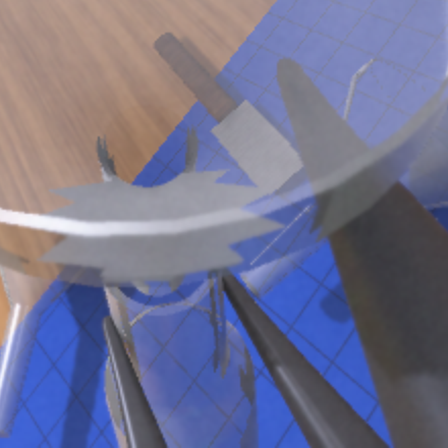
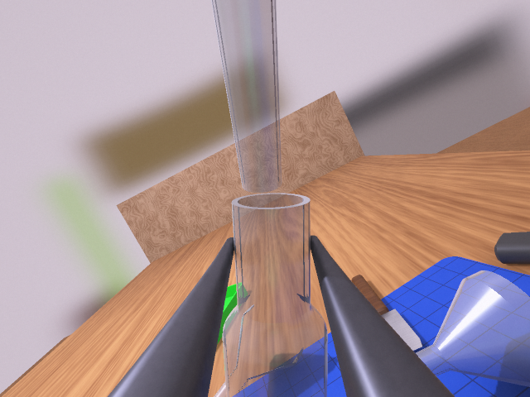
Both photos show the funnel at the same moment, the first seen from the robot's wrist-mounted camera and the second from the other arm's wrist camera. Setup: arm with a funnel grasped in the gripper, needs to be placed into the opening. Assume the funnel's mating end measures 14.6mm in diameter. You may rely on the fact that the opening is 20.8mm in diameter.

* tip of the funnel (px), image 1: (156, 264)
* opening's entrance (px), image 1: (159, 258)
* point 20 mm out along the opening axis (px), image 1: (149, 193)
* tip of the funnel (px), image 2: (262, 184)
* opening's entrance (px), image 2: (270, 200)
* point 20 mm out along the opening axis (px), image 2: (268, 135)
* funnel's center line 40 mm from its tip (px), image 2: (246, 27)
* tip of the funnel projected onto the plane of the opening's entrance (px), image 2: (262, 203)
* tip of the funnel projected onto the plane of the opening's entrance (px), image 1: (159, 282)

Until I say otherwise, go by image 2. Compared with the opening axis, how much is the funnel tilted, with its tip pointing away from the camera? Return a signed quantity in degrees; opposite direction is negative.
15

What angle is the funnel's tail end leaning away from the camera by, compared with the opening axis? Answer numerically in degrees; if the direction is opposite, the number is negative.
-15

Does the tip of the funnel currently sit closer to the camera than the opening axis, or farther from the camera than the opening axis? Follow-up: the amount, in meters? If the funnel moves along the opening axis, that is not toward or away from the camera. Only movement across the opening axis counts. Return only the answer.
closer, 0.0048 m

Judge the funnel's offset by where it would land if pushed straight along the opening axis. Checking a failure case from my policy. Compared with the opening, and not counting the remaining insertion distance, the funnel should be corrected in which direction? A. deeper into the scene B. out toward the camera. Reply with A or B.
A

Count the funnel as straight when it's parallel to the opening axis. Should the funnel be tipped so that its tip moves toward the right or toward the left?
Its tip should move toward the left.

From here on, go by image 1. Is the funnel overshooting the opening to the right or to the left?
left

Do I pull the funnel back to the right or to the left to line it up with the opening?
right
